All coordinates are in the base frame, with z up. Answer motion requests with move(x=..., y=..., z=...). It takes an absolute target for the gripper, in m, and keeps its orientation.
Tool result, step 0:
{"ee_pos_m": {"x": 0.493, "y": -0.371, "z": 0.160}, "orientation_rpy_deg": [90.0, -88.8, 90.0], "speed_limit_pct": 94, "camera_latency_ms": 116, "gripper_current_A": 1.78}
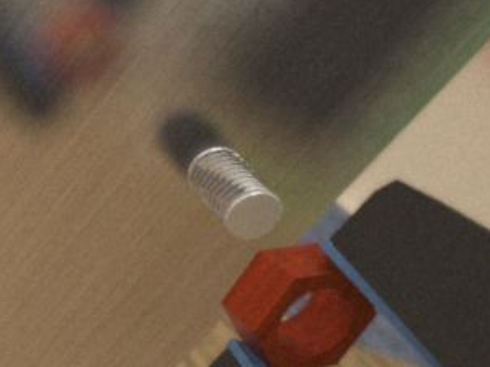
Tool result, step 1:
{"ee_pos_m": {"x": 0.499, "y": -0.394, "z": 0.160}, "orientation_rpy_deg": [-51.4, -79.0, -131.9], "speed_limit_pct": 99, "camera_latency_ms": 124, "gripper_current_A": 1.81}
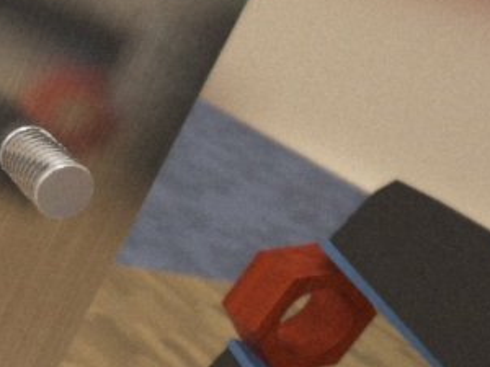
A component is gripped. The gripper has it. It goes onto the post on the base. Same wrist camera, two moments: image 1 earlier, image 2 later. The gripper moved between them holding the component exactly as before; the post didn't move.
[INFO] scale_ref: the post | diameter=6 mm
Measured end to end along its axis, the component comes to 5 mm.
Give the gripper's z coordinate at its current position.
0.160 m

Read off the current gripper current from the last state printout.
1.81 A
